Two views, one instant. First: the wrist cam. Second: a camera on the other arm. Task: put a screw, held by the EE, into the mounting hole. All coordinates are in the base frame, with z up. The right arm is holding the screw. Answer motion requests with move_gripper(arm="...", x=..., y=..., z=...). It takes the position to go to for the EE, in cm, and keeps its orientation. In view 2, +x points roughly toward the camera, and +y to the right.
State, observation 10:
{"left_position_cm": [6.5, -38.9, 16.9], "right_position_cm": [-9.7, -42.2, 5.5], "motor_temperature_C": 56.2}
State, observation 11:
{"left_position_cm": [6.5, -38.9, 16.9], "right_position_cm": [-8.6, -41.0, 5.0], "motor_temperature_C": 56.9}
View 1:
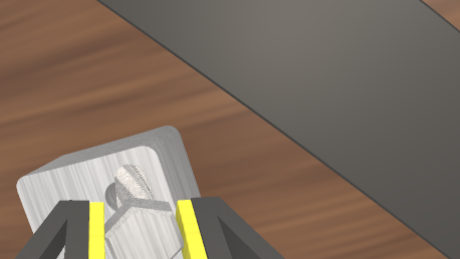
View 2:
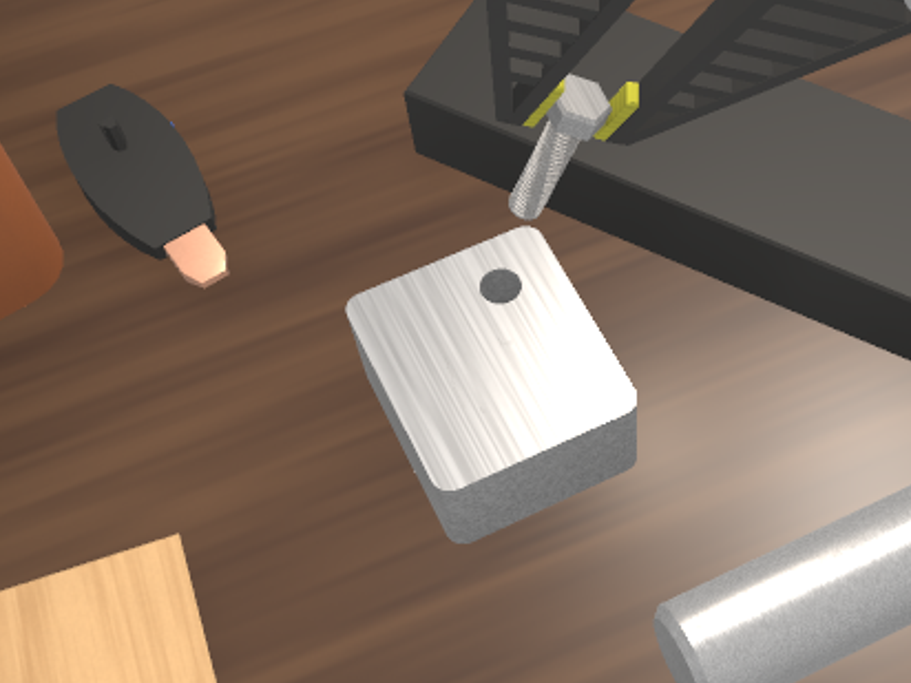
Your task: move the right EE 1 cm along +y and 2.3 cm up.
move_gripper(arm="right", x=-8.6, y=-40.0, z=7.3)
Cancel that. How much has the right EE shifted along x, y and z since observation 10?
[1.1, 1.2, -0.5]
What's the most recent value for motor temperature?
56.9 C
